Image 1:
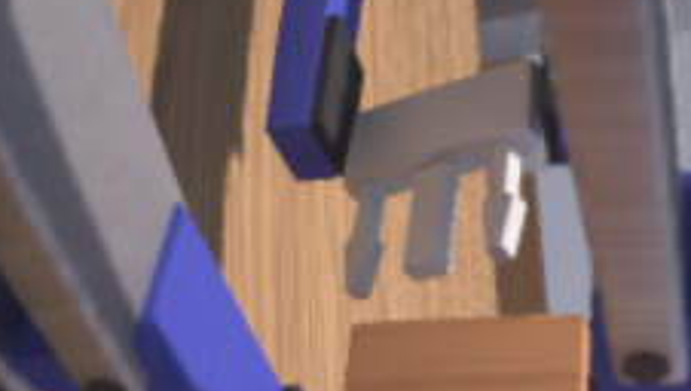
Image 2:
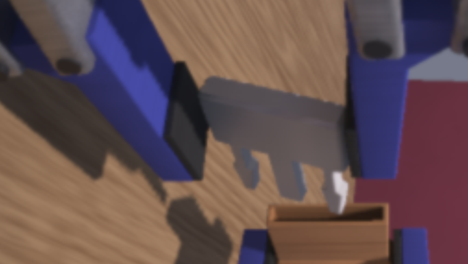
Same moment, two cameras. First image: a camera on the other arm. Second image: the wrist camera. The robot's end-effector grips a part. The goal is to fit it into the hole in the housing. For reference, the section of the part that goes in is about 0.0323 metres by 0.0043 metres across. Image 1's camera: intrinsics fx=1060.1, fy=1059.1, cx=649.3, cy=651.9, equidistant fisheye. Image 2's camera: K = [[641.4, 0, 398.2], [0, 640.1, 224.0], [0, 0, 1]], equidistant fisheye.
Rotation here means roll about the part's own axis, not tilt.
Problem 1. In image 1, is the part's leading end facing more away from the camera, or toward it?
toward
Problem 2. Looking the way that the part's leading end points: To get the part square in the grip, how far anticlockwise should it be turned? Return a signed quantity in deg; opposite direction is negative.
18
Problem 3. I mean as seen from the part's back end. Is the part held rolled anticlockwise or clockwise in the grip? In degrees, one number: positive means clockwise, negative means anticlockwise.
18
